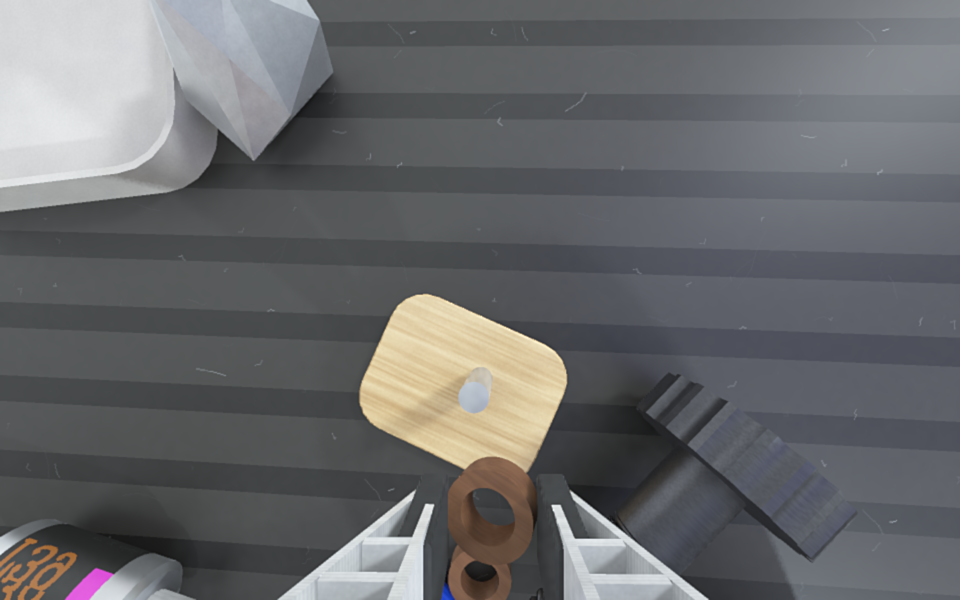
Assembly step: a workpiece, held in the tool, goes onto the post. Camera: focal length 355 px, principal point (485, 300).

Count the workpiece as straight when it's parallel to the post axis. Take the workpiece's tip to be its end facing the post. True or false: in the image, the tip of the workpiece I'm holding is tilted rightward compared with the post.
True
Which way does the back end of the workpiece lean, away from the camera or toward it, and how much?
Away from the camera, 3 degrees.
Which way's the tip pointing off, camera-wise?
Toward the camera.
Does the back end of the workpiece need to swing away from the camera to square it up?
No
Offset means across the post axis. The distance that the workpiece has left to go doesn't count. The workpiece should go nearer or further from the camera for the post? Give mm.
Nearer, 21.6 mm.
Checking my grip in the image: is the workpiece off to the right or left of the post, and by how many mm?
Right, 9.2 mm
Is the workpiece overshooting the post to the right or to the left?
right
